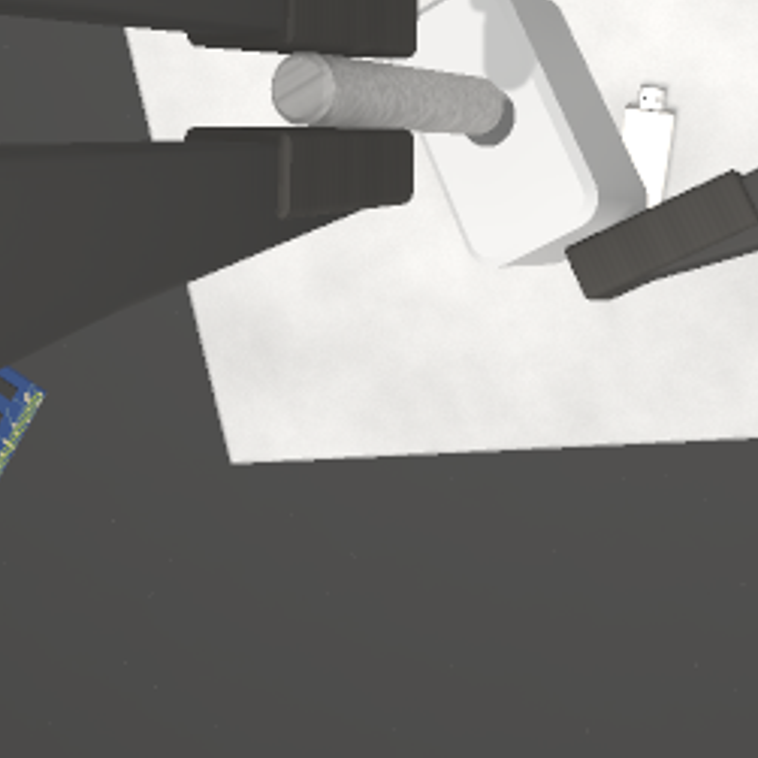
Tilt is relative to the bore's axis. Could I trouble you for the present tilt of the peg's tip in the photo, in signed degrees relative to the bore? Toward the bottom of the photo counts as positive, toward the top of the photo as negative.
-2.1°
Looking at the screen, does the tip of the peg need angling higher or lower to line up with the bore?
Lower
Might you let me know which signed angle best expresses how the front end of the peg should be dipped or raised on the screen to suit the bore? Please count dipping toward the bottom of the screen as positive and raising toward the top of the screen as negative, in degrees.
+2.1°
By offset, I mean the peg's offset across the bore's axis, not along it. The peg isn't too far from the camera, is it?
No, it isn't.
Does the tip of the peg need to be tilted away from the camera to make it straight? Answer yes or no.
no
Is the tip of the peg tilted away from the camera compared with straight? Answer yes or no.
yes
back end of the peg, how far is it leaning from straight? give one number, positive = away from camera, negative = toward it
-2.6°
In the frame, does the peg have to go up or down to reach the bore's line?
It has to go down in the frame.
